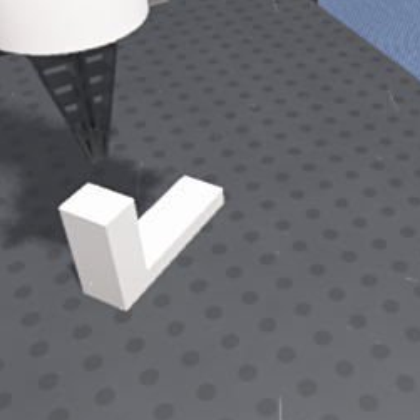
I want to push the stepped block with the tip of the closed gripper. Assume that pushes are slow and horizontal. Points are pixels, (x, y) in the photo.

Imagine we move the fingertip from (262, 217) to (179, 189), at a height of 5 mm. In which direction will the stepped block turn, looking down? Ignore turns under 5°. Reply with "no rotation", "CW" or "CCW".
CCW
